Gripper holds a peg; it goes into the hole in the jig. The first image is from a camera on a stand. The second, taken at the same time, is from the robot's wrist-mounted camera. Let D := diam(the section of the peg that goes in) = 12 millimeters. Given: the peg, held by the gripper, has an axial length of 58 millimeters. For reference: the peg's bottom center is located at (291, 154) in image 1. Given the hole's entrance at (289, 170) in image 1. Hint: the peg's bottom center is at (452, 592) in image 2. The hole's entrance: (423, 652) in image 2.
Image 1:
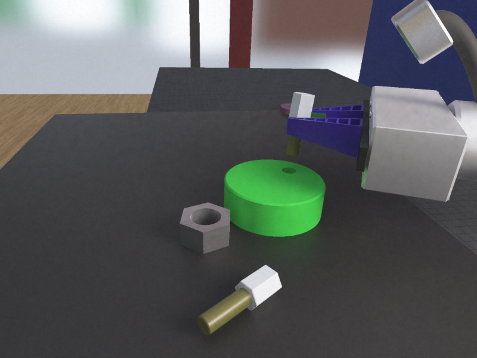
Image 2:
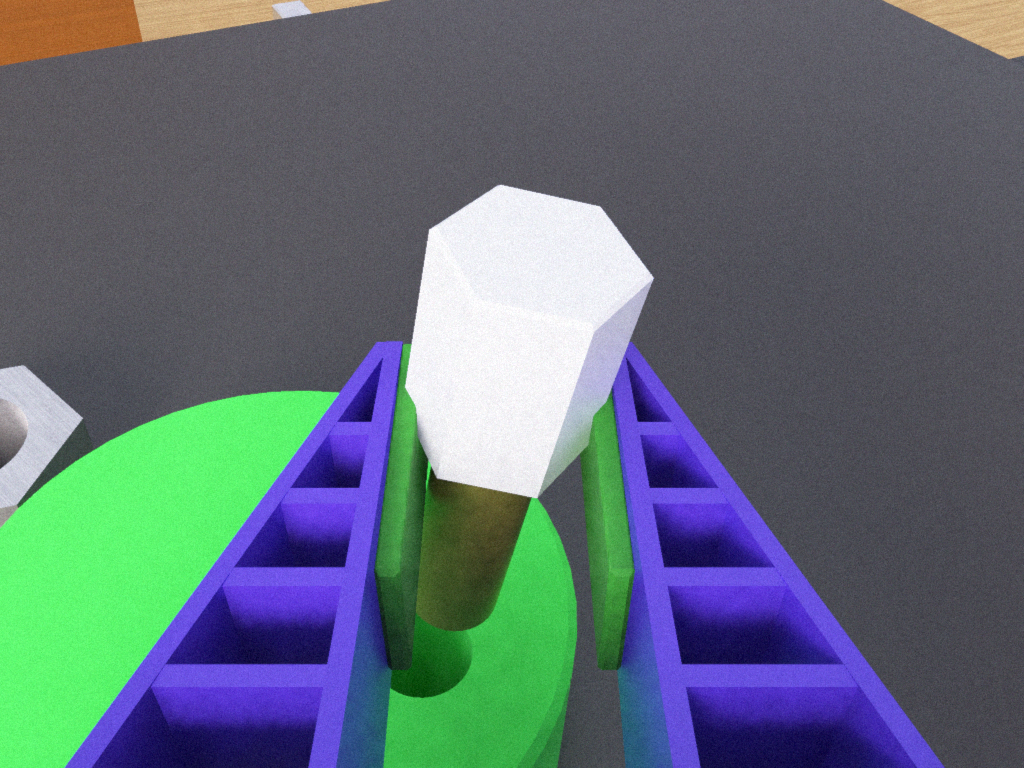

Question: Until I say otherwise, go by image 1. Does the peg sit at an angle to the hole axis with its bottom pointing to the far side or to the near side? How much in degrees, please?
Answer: 7° to the near side
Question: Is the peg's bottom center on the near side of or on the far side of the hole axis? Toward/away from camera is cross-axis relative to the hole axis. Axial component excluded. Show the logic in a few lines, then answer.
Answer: Image 1: bottom at (291, 154), hole at (289, 170)
Image 2: bottom at (452, 592), hole at (423, 652)
Let g be the gap along the axis, d the offset away from image 1's camera, and s the offset to the right in image 1
s ≈ 0.8 mm
In image 1 it looks 15.3 mm out along the axis: 0.91 g + 0.41 d = 15.3
In image 2 it looks 4.1 mm across the axis (right is positive): 1.0 d + 0.05 s = 4.1
Solving: g = 15.0 mm, d = 4.1 mm
Answer: far side
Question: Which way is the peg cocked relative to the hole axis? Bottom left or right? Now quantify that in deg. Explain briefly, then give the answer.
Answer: Bottom at (291, 154)
50 mm back along its center line: (302, 102)
If it were straight, that would be at (297, 103)
The difference has a component of 5.1 px right
At about 1.11 px/mm, that's 5.1 / 1.11 = 4.6 mm
Its rear end leans asin(4.6 / 50) = 5° that way, so its bottom points left
Answer: 5° left
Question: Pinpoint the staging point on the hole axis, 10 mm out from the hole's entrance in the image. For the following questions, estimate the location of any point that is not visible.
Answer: (290, 160)
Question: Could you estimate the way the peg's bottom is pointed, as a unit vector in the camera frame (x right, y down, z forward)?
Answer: [-0.15, 0.93, 0.34]
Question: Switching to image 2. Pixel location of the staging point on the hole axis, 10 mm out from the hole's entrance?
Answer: (421, 611)
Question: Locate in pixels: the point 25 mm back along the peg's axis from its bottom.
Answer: (482, 477)
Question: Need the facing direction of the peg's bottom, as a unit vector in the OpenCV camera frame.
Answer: [-0.18, 0.68, 0.71]
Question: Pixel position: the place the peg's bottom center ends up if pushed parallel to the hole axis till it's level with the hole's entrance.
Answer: (452, 654)
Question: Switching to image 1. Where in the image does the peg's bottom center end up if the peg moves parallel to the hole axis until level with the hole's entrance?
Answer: (290, 168)
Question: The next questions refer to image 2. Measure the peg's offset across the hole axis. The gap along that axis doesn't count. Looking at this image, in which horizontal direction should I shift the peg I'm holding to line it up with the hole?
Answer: To the left.
